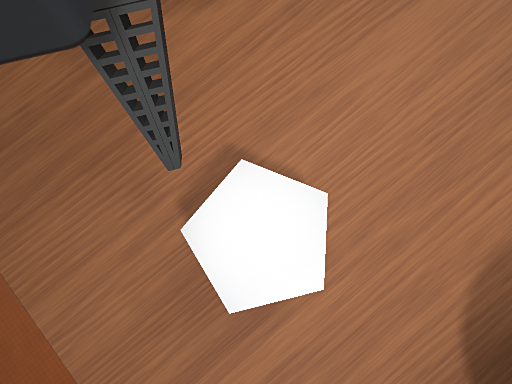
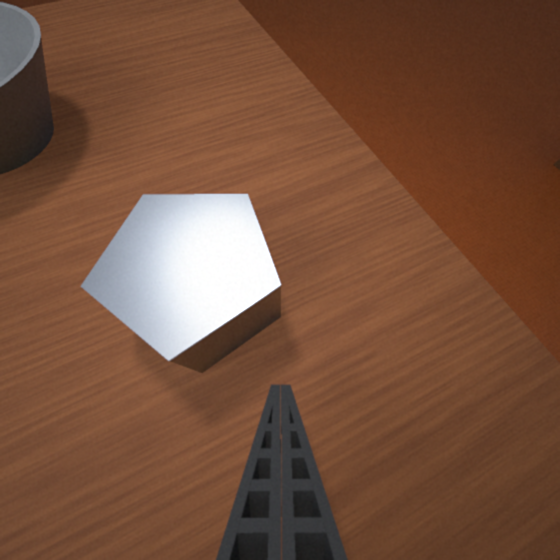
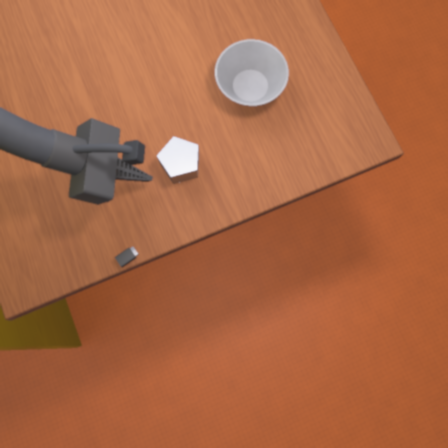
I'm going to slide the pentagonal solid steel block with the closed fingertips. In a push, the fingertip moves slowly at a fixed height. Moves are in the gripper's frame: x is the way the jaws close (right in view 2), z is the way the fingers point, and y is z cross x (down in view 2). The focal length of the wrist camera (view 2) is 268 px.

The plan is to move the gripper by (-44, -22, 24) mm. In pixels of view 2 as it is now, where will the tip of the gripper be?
(185, 322)

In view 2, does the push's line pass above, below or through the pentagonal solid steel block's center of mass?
Below it

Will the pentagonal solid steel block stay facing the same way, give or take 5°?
No
